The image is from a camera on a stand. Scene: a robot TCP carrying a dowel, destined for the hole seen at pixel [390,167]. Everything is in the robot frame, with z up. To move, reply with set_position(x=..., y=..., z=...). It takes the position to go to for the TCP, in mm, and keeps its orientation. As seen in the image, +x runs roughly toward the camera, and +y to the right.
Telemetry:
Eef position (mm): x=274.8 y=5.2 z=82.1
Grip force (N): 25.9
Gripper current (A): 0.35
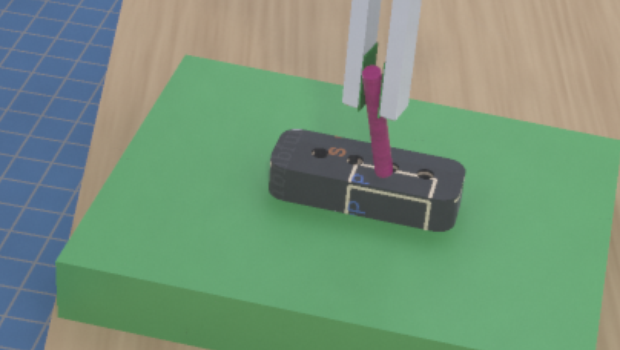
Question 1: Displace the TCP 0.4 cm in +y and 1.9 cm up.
set_position(x=274.8, y=9.2, z=101.1)
